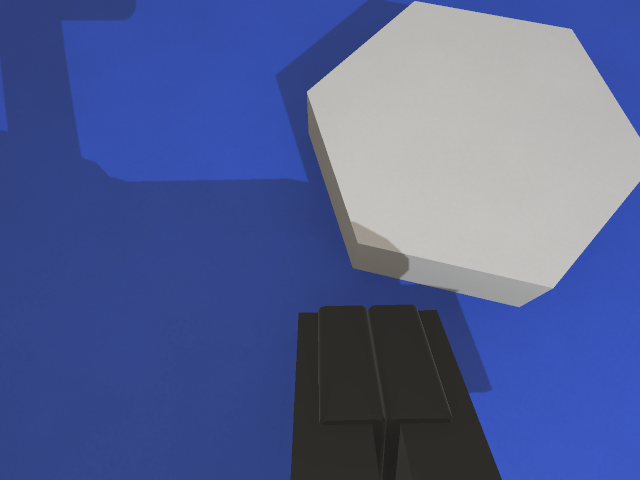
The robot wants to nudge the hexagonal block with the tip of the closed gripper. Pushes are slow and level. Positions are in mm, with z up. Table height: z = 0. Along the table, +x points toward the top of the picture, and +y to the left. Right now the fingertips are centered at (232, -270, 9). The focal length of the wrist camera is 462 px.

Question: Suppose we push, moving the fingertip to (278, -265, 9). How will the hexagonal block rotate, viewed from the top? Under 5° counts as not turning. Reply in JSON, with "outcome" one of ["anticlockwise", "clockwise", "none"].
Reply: {"outcome": "clockwise"}

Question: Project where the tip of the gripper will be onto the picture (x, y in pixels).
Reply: (342, 157)

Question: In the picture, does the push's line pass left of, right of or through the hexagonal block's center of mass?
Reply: Left of it

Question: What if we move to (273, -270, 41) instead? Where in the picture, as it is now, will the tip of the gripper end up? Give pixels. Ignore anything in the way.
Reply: (372, 93)

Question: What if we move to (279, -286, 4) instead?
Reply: (417, 166)

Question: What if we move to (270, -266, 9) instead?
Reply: (344, 185)

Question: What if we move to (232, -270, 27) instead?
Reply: (374, 325)
